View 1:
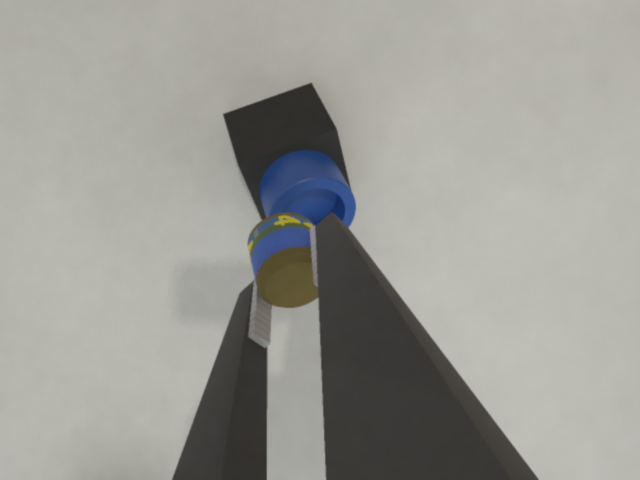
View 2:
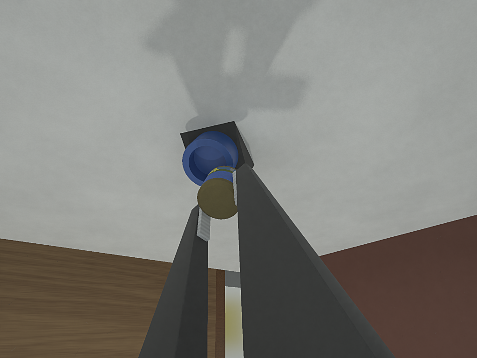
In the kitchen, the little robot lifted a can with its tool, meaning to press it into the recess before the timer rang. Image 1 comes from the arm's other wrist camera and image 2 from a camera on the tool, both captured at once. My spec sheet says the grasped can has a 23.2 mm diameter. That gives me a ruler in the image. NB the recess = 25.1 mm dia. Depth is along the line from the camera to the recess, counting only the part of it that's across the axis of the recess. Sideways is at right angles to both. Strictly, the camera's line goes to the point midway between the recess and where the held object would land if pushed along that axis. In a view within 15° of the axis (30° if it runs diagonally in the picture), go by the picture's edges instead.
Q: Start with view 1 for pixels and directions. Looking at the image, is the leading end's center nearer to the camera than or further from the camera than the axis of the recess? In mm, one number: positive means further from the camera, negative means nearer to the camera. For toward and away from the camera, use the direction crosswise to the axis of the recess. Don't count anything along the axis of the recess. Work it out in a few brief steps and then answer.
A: View 1: leading end at (281, 236), recess at (313, 216)
View 2: leading end at (226, 182), recess at (207, 164)
Let g be the gap along the axis, d the offset away from view 1's camera, and s the offset to the right in view 1
s ≈ -13.3 mm
In view 1 it looks 2.0 mm out along the axis: 0.65 g + 0.76 d + 0.05 s = 2.0
In view 2 it looks 2.3 mm out along the axis: 0.44 g - 0.58 d + 0.69 s = 2.3
Solving: g = 14.4 mm, d = -8.8 mm
=> -8.8
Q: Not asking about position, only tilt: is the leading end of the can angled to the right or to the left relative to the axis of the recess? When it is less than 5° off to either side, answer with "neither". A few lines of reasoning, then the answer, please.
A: Leading end at (281, 236)
20 mm back along its center line: (294, 277)
If it were straight, that would be at (294, 277)
The difference has a component of 0.0 px to the left
At about 3.27 px/mm, that's 0.0 / 3.27 = 0.0 mm
Its back end leans asin(0.0 / 20) = 0° that way
=> neither
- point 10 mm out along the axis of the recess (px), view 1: (320, 233)
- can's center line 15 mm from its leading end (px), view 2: (221, 194)
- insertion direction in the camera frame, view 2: [0.15, -0.41, 0.90]
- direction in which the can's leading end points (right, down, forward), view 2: [0.15, -0.41, 0.90]
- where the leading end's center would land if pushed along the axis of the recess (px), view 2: (230, 173)
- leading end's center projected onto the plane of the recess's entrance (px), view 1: (272, 211)
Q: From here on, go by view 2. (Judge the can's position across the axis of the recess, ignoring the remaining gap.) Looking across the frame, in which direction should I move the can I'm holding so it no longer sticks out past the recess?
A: To the left.
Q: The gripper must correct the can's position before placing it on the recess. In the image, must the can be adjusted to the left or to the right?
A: To the left
